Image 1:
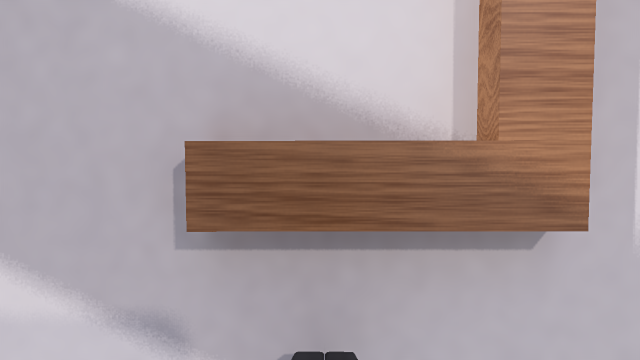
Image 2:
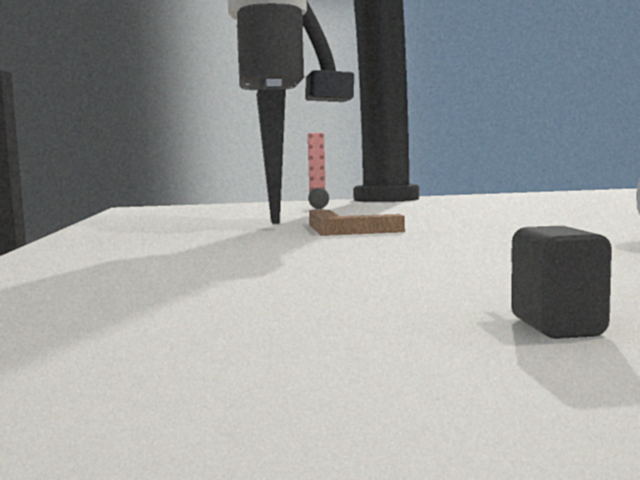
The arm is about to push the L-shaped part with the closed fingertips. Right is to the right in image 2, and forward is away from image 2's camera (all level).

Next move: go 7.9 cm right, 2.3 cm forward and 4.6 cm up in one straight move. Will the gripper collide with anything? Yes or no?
No
